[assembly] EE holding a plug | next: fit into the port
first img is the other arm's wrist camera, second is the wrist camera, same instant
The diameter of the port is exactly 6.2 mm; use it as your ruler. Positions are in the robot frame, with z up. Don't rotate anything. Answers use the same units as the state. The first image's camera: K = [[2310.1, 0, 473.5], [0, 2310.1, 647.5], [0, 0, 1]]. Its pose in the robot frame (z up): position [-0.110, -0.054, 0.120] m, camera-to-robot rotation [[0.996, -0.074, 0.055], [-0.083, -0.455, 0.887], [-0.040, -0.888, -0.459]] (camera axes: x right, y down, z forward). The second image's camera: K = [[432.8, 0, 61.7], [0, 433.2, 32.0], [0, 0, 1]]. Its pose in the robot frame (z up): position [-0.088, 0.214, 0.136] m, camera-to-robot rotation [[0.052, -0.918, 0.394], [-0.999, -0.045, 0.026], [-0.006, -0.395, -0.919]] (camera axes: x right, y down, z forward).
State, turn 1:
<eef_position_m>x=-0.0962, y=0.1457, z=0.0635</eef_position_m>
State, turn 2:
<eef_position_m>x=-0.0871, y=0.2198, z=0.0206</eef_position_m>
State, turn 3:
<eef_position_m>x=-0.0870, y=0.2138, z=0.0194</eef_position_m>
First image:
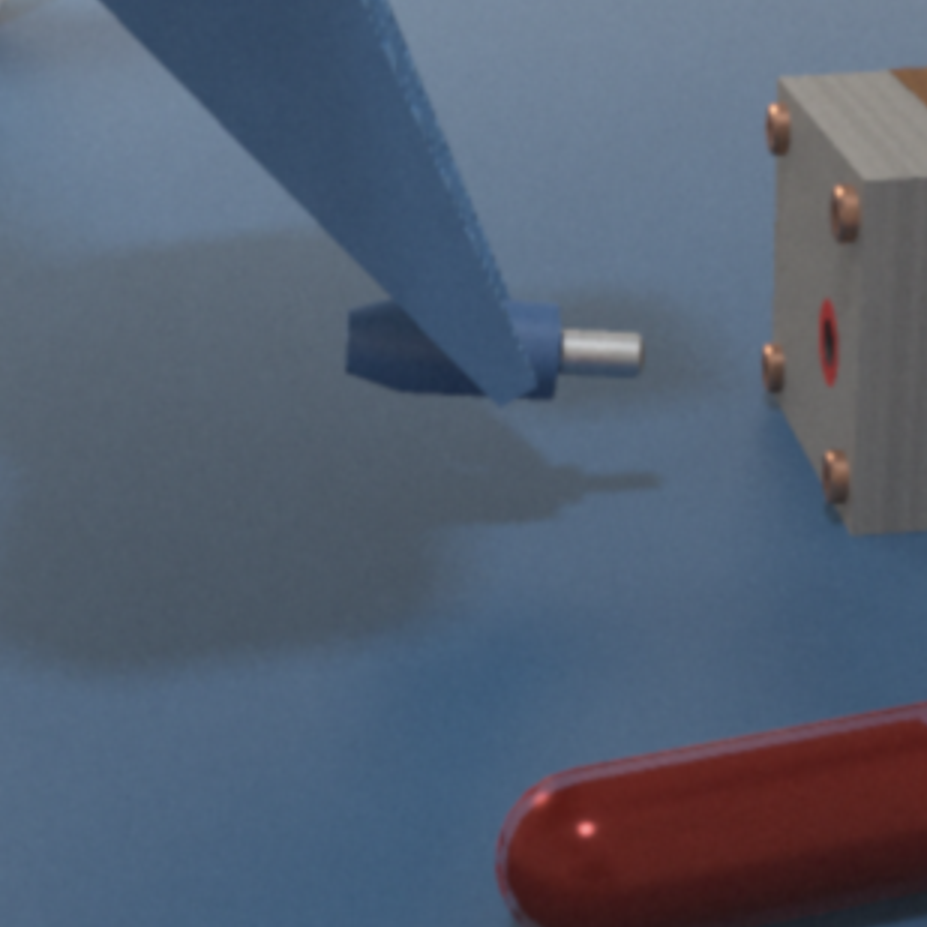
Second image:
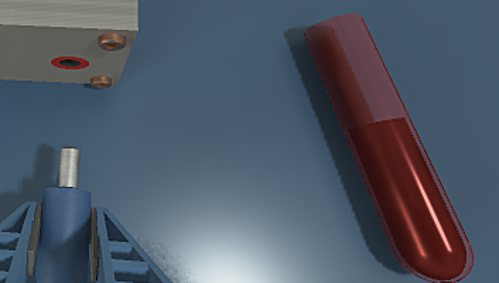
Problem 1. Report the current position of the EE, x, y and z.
x=-0.0870, y=0.2138, z=0.0194
